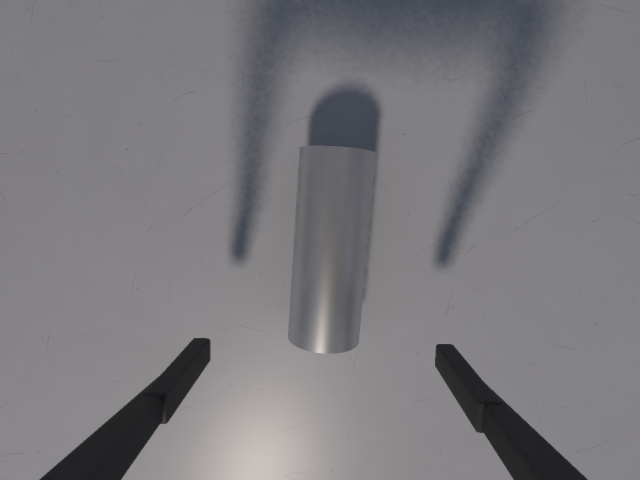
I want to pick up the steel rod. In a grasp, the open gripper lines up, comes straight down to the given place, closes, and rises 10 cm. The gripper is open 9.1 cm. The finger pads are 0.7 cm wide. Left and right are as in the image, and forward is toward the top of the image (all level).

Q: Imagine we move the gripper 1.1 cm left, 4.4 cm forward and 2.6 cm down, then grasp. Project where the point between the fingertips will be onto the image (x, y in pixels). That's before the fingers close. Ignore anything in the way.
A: [299, 235]

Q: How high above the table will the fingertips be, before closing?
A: 1.0 cm

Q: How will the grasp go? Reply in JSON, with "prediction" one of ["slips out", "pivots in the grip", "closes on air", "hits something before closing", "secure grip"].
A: {"prediction": "secure grip"}

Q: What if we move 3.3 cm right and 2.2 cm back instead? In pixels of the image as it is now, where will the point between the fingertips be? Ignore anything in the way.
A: [401, 403]

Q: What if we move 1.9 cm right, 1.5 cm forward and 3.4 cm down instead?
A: [361, 292]
